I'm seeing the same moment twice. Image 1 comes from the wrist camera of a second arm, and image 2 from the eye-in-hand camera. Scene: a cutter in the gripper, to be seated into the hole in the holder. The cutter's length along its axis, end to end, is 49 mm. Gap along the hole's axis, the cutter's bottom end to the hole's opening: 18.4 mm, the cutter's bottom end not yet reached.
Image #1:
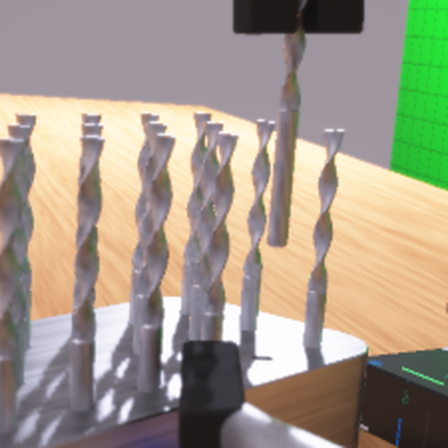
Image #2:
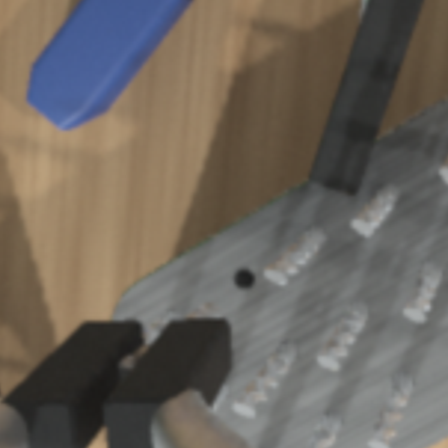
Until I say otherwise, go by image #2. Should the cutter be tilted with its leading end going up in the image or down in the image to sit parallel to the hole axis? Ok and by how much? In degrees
3° up

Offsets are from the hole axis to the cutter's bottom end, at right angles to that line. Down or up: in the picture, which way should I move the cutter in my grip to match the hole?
up

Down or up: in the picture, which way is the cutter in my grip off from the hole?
down

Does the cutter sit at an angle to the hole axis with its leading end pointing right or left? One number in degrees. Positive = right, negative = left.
-2

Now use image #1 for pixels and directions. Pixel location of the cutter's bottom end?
[277, 245]

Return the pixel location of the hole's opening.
[263, 358]

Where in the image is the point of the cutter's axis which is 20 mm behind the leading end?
[287, 121]

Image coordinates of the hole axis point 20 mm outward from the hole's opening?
[274, 238]

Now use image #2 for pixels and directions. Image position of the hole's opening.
[244, 279]

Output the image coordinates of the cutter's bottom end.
[210, 313]

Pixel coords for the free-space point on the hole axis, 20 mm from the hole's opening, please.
[217, 302]

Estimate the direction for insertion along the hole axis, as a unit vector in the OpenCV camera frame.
[0.06, -0.23, 0.97]

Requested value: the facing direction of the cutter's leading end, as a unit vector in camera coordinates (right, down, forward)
[0.03, -0.17, 0.98]

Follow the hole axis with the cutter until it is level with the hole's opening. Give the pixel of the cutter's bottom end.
[235, 291]

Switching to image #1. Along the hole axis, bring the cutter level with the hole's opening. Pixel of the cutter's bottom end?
[267, 354]
